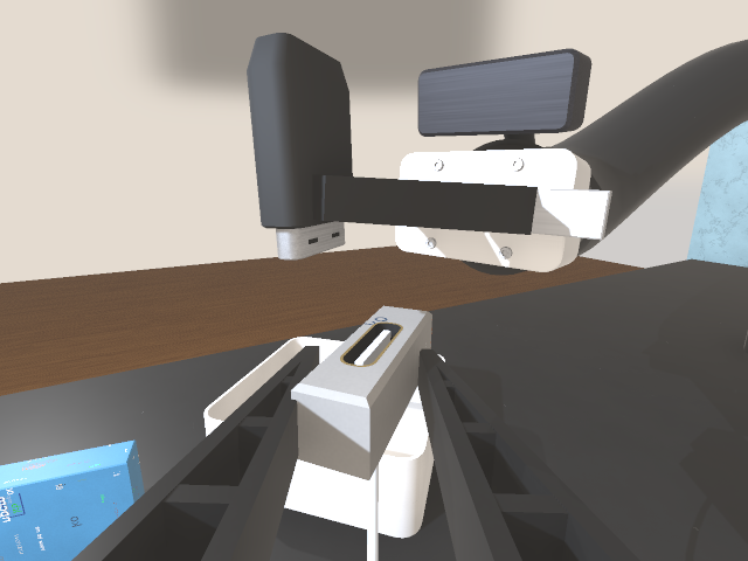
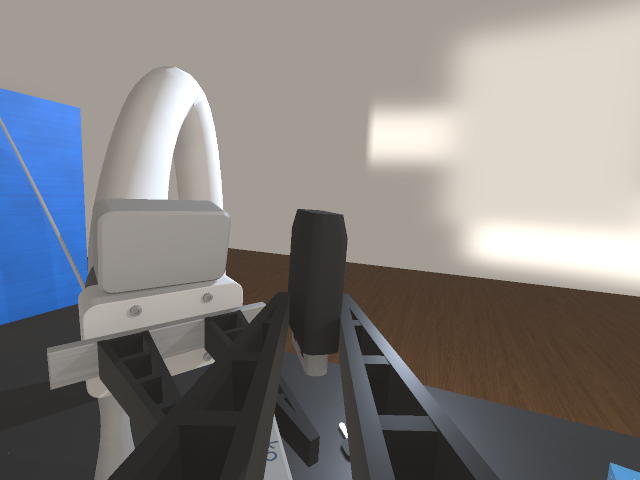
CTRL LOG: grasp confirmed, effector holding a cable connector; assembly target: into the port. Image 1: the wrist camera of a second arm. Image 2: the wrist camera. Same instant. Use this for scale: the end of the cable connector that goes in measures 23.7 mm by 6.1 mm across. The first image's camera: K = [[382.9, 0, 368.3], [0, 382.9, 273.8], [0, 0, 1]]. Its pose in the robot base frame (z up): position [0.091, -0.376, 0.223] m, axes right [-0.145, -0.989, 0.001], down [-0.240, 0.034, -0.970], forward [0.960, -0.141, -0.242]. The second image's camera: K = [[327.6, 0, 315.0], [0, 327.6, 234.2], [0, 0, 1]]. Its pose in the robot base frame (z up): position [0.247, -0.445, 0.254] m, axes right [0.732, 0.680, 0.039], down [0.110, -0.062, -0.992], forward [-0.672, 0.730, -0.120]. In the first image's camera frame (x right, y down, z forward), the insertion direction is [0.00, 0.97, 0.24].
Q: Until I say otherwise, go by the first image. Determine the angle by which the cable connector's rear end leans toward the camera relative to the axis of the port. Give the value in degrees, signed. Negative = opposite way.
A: -1
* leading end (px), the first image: (314, 250)
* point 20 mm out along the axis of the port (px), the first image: (374, 258)
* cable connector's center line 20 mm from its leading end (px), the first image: (309, 165)
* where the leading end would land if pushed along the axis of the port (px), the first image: (317, 328)
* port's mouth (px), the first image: (374, 341)
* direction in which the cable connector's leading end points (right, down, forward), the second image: [-0.07, 0.99, 0.11]
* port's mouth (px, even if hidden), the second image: (250, 421)
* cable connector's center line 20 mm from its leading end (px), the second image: (312, 290)

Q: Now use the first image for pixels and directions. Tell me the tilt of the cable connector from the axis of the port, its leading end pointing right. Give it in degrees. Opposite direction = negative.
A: 2

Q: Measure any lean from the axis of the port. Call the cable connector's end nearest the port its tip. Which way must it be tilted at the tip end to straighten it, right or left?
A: left

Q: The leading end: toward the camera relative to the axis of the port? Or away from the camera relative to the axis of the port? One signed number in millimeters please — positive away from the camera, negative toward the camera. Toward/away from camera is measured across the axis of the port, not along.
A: 9

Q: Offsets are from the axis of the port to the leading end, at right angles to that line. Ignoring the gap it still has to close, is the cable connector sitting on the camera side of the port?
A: No

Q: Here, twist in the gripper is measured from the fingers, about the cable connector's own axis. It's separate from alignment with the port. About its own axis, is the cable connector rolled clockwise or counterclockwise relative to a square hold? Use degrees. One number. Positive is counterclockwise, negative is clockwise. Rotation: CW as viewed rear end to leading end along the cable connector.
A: 15
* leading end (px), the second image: (307, 355)
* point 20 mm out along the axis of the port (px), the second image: (251, 358)
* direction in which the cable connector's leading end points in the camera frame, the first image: [0.03, 0.97, 0.23]
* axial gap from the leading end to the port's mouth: 20 mm
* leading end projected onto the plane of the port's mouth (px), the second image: (305, 417)

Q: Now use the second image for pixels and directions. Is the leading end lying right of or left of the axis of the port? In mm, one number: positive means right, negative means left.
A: 16

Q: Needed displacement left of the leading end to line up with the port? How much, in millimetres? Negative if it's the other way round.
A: 16
